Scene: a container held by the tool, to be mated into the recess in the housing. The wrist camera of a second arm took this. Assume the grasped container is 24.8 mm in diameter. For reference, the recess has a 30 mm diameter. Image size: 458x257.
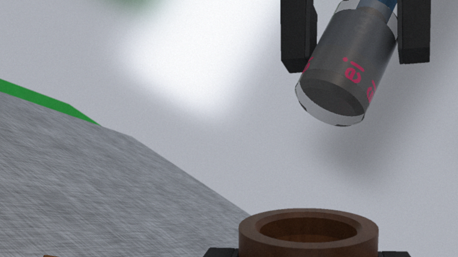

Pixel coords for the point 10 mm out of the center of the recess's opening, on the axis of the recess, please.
(309, 193)

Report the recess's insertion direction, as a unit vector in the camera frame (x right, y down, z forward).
[-0.01, 0.98, 0.18]

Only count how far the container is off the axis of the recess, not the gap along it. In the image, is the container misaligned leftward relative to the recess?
No

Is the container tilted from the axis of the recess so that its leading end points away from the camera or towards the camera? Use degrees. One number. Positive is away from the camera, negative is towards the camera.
-33

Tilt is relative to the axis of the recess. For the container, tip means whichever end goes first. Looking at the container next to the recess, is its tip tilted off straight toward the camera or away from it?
Its tip is tilted off toward the camera.

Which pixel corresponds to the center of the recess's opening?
(308, 225)

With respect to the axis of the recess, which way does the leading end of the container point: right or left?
left

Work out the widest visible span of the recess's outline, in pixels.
97 px

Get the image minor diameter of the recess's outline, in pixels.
28 px

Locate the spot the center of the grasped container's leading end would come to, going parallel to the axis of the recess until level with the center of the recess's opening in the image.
(324, 212)

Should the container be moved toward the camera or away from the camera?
toward the camera

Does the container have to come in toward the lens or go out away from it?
in

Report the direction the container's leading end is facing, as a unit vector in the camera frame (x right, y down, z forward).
[-0.41, 0.85, -0.34]

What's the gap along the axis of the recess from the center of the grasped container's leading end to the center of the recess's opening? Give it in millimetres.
35.3 mm

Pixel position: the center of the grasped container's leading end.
(326, 108)

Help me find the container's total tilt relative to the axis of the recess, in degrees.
39 degrees
